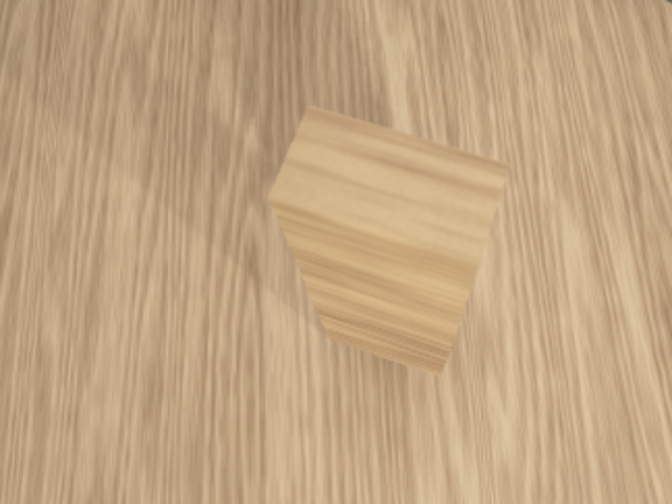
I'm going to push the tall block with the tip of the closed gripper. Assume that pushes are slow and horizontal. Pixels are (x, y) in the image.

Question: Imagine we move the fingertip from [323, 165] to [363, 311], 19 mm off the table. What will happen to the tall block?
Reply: It slides, and turns counterclockwise by about 30° (seen from above).
